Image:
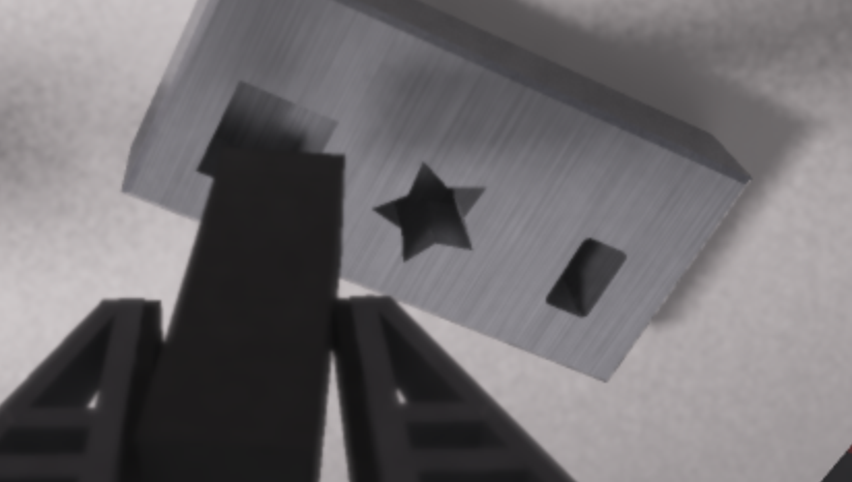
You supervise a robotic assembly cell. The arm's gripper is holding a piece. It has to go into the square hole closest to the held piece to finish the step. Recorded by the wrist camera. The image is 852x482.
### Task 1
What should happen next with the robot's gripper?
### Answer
Tilt the piece's back end 8 deg right and 4 deg to the near side, pivoting on its tip. Twist it 25 deg clockwise, as seen from its back end. Move the piece 1.7 mm left and 2.8 mm to the far side. Then guide it straight in.
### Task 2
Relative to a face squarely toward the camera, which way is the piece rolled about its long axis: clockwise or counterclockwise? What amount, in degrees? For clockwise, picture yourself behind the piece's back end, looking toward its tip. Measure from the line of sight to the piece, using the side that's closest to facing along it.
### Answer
9 deg counterclockwise
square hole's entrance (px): [266, 146]
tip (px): [283, 201]
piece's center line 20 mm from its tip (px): [263, 309]
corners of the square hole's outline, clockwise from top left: [239, 80], [339, 122], [292, 210], [195, 171]
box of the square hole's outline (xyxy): [195, 80, 339, 210]
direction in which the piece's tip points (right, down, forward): [0.11, -0.49, 0.87]
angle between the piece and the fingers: 9 deg
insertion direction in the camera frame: [-0.03, -0.42, 0.90]
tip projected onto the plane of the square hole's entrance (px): [278, 126]
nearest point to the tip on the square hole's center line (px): [270, 224]
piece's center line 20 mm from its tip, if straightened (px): [290, 296]
